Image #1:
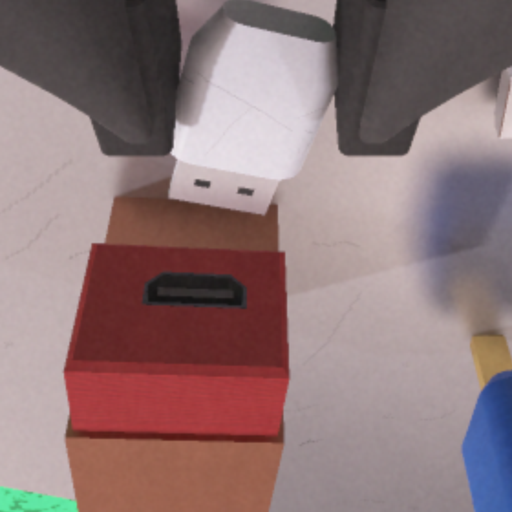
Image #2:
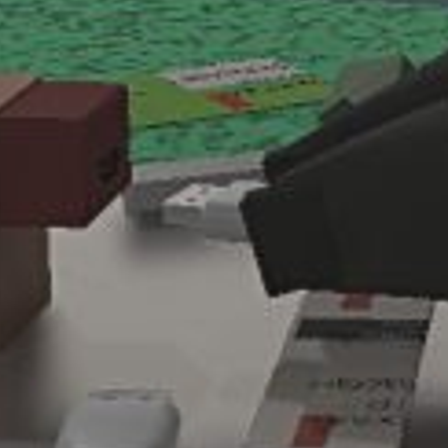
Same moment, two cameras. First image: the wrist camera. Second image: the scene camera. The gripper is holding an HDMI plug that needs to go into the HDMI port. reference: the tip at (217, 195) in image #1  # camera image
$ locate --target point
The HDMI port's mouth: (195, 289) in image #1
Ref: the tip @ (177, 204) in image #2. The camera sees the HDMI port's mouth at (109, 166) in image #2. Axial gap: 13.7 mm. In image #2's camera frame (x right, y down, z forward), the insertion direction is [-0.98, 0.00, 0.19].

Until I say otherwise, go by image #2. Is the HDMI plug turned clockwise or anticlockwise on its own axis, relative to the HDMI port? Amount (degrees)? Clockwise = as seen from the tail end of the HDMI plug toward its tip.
0°
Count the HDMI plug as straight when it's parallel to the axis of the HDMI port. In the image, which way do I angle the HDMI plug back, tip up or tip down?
Tip down
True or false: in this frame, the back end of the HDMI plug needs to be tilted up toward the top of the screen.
True
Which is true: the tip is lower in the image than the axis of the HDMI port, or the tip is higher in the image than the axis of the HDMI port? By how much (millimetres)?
lower, 6.8 mm
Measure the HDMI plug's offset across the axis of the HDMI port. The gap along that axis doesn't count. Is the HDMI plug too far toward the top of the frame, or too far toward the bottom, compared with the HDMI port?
Too far toward the bottom
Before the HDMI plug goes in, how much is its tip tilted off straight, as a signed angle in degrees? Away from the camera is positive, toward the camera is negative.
+10°
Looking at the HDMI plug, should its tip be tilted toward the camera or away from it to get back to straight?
toward
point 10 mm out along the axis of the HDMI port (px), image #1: (197, 247)
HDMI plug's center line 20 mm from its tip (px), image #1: (254, 92)
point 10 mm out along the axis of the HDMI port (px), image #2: (160, 167)
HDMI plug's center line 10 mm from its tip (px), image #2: (226, 209)
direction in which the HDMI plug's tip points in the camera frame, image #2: [-0.93, -0.05, 0.37]
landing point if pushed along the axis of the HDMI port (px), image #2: (107, 203)
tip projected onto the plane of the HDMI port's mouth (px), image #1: (213, 254)
